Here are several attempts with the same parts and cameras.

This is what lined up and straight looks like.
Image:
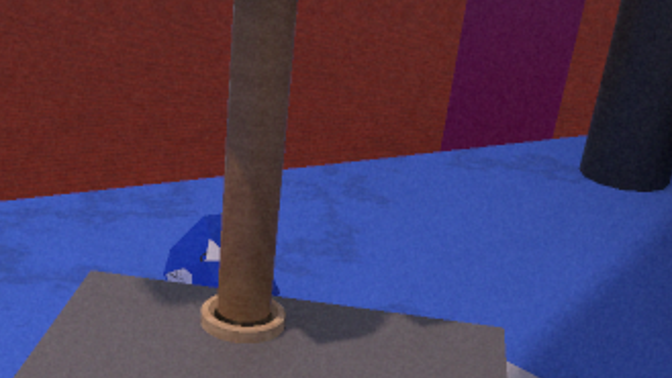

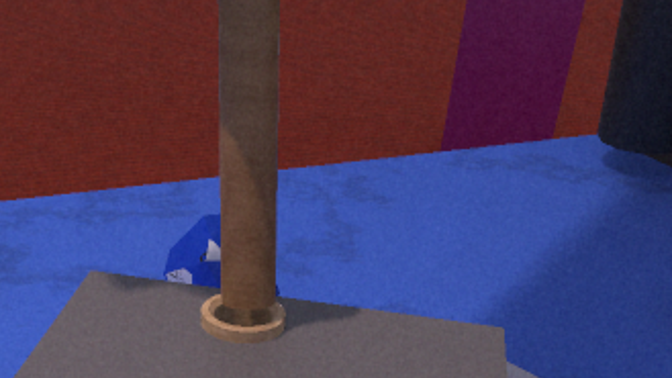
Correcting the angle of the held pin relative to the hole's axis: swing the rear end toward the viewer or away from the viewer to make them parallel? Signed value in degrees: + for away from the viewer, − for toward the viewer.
-8
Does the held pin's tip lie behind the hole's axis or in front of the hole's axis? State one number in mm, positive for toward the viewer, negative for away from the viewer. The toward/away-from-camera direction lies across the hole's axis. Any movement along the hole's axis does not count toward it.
2
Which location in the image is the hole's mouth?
(243, 309)
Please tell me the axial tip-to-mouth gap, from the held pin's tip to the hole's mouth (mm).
3 mm

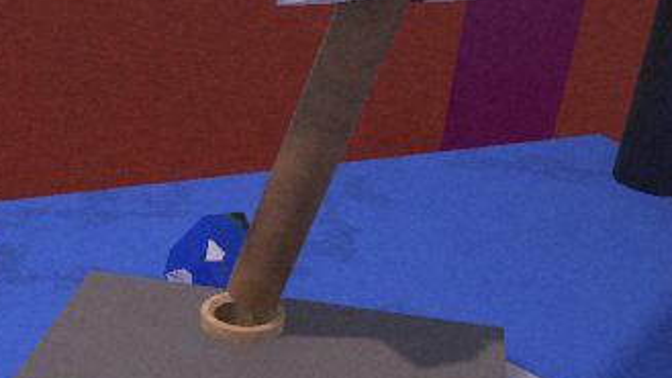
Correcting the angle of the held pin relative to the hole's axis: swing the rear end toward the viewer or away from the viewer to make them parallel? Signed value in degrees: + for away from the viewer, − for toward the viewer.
6
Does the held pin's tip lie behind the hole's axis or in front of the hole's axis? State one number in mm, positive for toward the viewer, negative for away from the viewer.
0
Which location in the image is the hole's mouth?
(243, 309)
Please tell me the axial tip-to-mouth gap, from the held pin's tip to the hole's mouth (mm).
4 mm

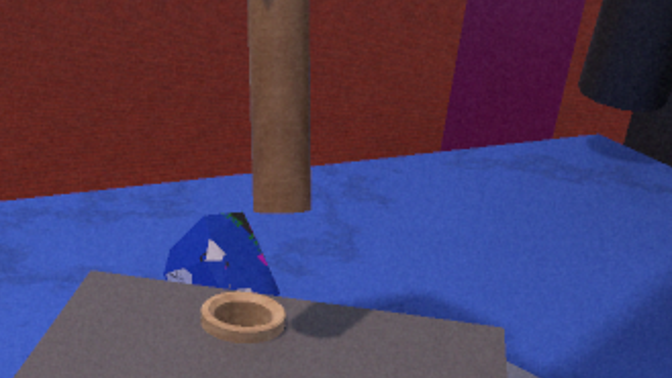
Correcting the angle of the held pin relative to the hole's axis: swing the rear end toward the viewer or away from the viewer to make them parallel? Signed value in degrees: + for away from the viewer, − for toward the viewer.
-16
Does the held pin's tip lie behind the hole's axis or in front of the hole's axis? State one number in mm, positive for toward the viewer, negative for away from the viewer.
4
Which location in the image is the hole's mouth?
(243, 309)
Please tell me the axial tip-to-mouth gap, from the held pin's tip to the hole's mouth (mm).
24 mm

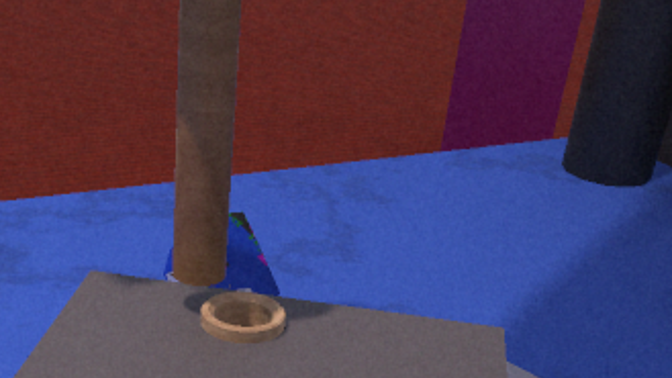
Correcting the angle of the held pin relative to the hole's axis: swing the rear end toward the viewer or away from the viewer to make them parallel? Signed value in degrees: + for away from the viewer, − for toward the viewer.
0
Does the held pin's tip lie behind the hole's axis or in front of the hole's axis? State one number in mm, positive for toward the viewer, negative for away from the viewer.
-7
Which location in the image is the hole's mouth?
(243, 309)
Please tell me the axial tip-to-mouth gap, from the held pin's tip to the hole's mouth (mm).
4 mm

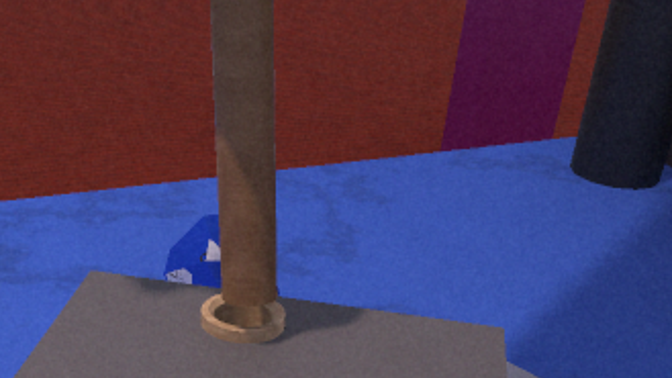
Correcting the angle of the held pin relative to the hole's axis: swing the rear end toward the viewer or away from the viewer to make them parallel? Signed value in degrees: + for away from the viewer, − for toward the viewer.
-7
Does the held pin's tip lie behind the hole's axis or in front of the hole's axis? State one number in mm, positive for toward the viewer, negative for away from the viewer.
5
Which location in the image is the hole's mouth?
(243, 309)
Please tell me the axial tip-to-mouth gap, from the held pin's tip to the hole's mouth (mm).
5 mm

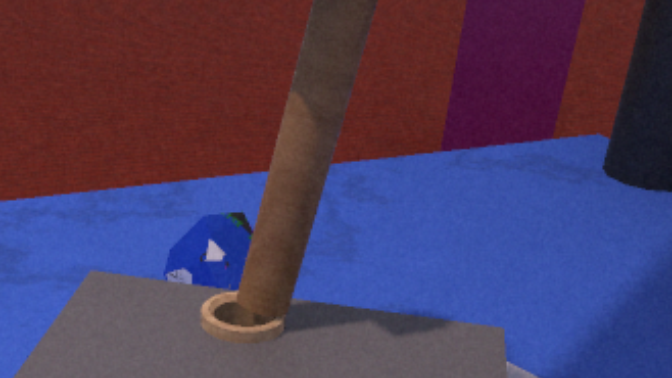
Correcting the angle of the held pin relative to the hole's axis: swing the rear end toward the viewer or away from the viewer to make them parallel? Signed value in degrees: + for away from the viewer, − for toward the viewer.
-4
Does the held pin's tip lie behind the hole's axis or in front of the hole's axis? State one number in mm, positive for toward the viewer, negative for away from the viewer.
-1
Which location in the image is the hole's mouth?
(243, 309)
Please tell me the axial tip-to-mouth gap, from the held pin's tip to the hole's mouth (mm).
1 mm

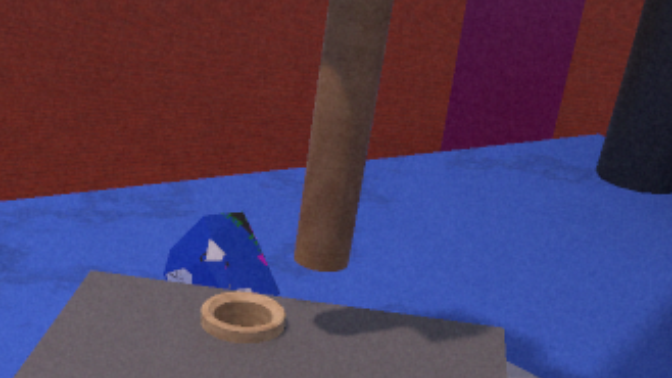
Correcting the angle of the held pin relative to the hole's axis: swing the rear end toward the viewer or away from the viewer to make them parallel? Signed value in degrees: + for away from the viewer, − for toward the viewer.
-1
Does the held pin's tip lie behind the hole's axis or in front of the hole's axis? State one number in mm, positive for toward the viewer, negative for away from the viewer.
-1
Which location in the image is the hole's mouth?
(243, 309)
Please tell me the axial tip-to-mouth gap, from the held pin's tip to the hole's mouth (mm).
12 mm
